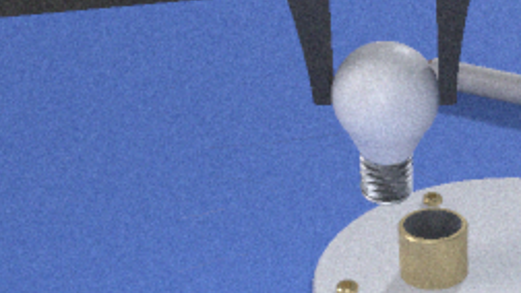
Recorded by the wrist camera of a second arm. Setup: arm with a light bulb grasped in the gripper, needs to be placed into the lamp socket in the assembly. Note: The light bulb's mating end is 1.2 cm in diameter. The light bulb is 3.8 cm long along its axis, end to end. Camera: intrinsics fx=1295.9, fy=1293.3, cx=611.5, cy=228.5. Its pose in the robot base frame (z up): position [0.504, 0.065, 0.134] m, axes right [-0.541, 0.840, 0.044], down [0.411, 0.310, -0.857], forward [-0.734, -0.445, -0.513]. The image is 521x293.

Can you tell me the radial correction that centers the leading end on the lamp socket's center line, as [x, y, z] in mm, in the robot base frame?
[-4.3, 9.8, 0.0]
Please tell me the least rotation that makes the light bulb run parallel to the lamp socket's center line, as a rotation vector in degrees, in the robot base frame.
[7, -4, 0]
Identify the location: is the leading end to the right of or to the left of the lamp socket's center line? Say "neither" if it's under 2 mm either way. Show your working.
Leading end at (386, 191), lamp socket at (432, 224)
Gap along the axis ≈ 7.4 mm
Pushed straight in, it lands at (388, 218)
Its miss has a component of 44.6 px left
Scale that way ≈ 4.36 px/mm
Offset = 44.6 / 4.36 = 10.2 mm
Final answer: left
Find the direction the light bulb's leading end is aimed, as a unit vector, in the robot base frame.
[-0.07, -0.12, -0.99]
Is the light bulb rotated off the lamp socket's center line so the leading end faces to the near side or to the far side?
far side
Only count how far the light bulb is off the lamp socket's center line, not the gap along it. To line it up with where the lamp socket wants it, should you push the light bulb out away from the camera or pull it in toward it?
Pull in
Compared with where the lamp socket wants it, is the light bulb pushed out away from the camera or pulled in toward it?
Pushed out
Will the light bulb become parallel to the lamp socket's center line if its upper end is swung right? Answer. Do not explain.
no
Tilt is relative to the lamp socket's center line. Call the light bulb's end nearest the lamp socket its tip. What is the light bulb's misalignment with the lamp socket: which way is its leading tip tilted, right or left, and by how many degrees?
Left, 2 degrees
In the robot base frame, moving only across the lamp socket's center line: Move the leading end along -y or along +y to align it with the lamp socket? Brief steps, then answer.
Move right ≈ 10.2 mm, along [-0.66, 0.75, 0.00]
Move to the far side ≈ -3.3 mm, along [-0.75, -0.66, 0.00]
y: 10.2 × 0.75 + -3.3 × -0.66 = 9.8 mm
Final answer: +y
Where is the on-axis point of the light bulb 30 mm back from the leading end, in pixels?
(386, 79)
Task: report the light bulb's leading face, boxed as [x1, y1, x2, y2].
[361, 176, 411, 206]
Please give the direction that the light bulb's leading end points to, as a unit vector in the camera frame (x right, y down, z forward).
[-0.10, 0.78, 0.61]
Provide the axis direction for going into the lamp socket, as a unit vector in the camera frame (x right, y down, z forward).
[-0.04, 0.86, 0.51]
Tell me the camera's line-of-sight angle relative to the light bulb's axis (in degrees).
53 degrees
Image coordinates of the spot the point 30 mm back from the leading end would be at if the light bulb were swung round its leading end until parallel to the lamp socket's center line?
(380, 71)
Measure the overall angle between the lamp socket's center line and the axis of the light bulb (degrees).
8 degrees
